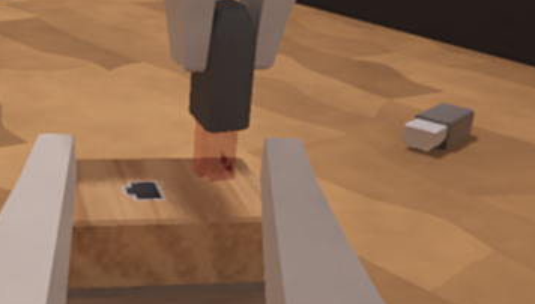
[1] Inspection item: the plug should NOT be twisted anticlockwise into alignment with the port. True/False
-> True

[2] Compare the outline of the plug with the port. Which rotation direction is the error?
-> Counterclockwise

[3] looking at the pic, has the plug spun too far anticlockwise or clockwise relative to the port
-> anticlockwise

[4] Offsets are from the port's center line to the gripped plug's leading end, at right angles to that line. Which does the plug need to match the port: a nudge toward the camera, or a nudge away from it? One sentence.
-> It needs a nudge away from the camera.

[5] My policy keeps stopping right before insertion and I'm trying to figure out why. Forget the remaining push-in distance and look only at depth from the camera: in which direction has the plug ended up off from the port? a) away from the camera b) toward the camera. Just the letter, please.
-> b

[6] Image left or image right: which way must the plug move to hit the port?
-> Image left

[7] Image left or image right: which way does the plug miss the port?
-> Image right

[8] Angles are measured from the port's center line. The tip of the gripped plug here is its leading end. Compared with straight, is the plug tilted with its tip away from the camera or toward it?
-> It's tilted with its tip away from the camera.

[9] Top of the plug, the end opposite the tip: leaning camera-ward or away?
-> Camera-ward
